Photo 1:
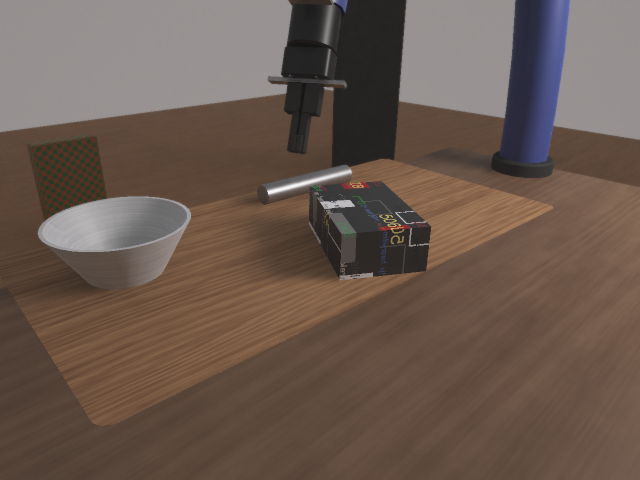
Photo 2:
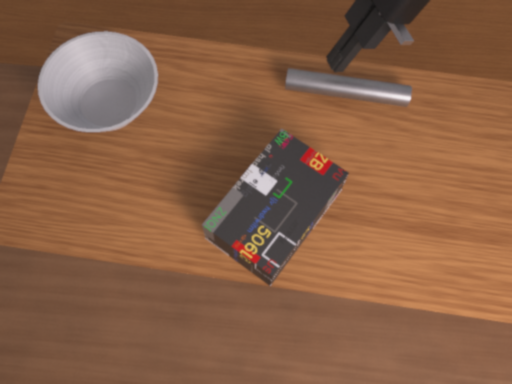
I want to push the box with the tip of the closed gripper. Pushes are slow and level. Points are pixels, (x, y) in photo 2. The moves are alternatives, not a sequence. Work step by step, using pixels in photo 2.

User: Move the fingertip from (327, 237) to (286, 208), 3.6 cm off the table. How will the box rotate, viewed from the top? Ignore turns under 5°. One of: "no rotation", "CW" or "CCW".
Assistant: Center of mass: (276, 206)
The line of the push goes through the center of mass.
That leaves almost no lever to turn it.
Answer: no rotation

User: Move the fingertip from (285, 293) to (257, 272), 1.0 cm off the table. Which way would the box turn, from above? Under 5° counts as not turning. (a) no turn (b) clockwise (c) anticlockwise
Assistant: Center of mass: (276, 206)
Looking along the push, its line passes 6.5 cm left of the center of mass.
Pushing on the left turns it clockwise.
Answer: b

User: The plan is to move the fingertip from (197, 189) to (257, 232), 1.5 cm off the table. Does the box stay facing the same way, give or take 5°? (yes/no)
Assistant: Center of mass: (276, 206)
Looking along the push, its line passes 3.2 cm right of the center of mass.
Pushing on the right turns it counterclockwise.
Answer: no

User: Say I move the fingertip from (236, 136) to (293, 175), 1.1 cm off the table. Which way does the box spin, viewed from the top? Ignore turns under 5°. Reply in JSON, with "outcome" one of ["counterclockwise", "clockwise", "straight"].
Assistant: Center of mass: (276, 206)
Looking along the push, its line passes 4.5 cm left of the center of mass.
Pushing on the left turns it clockwise.
Answer: {"outcome": "clockwise"}

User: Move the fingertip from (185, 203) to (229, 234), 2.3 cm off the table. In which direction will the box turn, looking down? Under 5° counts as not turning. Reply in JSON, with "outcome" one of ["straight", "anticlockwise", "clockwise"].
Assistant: Center of mass: (276, 206)
Looking along the push, its line passes 5.3 cm right of the center of mass.
Pushing on the right turns it counterclockwise.
Answer: {"outcome": "anticlockwise"}

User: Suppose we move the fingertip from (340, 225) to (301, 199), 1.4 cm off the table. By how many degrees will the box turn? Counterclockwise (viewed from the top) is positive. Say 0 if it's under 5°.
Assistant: Center of mass: (276, 206)
Looking along the push, its line passes 2.6 cm right of the center of mass.
Pushing on the right turns it counterclockwise.
Answer: 20
